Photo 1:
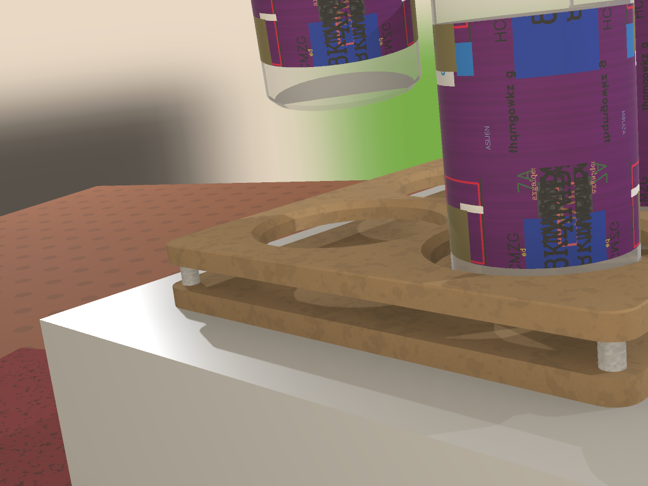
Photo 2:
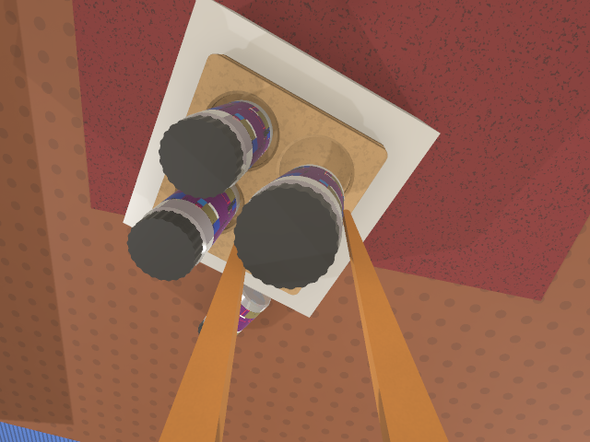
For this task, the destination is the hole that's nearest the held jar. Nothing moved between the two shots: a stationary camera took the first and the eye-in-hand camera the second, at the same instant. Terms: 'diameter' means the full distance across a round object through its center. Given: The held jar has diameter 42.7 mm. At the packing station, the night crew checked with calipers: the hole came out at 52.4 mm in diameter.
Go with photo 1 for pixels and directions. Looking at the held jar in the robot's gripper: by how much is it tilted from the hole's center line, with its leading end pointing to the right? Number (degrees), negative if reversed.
1

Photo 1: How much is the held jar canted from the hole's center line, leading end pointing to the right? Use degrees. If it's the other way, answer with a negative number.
1

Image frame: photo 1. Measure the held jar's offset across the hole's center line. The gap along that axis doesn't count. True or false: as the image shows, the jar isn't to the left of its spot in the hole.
True

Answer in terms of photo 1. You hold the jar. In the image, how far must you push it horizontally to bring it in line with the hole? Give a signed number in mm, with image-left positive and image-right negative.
+2 mm

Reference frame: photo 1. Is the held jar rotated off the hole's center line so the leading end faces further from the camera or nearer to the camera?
Further

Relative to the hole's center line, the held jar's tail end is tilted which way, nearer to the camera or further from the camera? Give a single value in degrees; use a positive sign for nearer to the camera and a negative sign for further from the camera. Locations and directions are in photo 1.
10

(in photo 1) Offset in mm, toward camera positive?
-5 mm

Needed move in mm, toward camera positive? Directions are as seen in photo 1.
5 mm
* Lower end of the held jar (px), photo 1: [344, 90]
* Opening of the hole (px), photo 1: [352, 221]
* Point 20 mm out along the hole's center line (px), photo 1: [344, 150]
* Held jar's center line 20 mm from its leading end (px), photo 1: [334, 16]
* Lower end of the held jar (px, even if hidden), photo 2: [310, 198]
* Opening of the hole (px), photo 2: [314, 174]
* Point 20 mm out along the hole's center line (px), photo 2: [312, 182]
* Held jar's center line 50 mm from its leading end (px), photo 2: [299, 215]
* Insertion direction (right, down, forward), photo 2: [0.13, -0.40, 0.91]
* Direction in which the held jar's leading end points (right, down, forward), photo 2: [0.15, -0.24, 0.96]
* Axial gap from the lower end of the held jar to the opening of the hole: 36 mm
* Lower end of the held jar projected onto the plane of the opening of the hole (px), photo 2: [314, 181]
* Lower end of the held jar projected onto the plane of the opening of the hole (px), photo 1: [357, 216]

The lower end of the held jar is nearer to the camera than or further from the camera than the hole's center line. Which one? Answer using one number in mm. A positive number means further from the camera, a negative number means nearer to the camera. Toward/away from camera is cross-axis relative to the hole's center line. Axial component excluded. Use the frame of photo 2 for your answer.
5
